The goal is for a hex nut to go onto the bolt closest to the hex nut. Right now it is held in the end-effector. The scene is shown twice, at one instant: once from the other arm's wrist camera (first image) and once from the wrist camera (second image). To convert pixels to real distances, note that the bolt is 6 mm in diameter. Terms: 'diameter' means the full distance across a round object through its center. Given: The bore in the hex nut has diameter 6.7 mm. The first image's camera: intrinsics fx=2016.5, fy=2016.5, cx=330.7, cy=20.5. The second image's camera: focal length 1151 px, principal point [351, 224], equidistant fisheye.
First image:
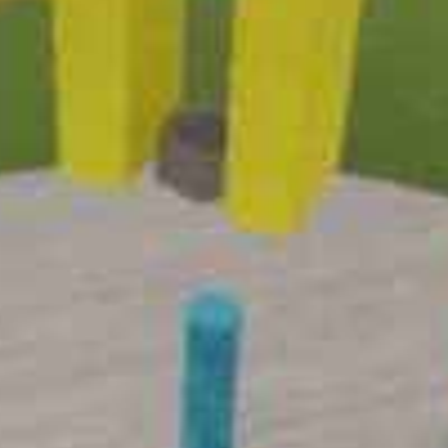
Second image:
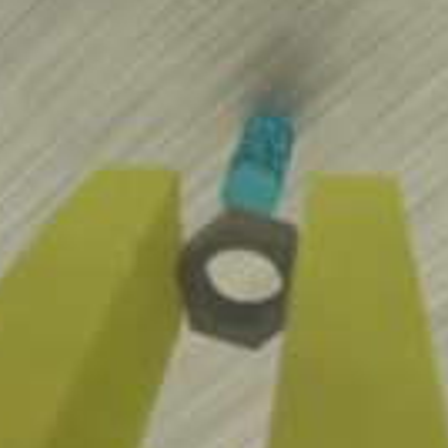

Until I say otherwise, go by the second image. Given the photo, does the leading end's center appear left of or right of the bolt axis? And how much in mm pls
Right, 1.4 mm

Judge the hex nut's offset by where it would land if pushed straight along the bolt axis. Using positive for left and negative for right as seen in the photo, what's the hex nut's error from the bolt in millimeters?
-1.4 mm
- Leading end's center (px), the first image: [207, 173]
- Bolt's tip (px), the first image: [213, 308]
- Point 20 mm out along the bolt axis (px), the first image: [221, 154]
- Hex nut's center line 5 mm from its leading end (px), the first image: [209, 132]
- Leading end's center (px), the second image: [246, 264]
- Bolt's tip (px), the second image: [250, 196]
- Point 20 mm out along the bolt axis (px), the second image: [225, 277]
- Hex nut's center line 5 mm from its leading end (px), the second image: [240, 288]
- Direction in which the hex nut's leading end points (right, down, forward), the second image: [0.02, -0.35, 0.94]
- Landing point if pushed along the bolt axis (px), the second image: [264, 196]
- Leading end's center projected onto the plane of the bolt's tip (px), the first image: [201, 305]
